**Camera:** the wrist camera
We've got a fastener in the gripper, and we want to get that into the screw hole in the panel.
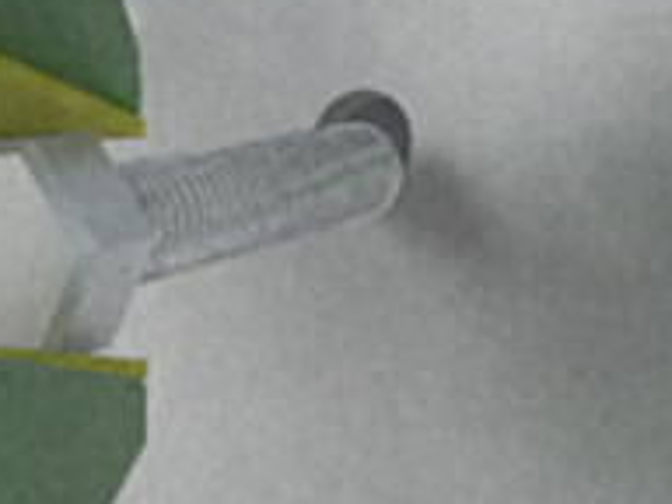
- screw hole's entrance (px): (360, 143)
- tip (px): (356, 171)
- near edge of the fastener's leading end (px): (400, 183)
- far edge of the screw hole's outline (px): (313, 130)
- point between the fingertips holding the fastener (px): (49, 254)
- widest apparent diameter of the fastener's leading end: 97 px
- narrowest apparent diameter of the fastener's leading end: 90 px
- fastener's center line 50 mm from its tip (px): (108, 228)
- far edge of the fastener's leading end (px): (312, 159)
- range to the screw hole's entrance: 19.6 cm
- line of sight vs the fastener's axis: 22.6°
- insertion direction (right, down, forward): [0.54, -0.03, 0.84]
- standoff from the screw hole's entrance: 0.8 cm
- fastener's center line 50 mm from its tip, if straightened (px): (100, 104)
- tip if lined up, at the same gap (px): (328, 133)
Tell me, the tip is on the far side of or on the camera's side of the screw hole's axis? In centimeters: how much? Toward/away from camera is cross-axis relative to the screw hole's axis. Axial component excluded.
camera's side, 0.4 cm
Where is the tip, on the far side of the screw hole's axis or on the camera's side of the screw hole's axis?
camera's side
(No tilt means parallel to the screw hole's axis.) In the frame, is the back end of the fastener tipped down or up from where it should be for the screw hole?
down
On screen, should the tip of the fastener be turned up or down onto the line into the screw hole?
down
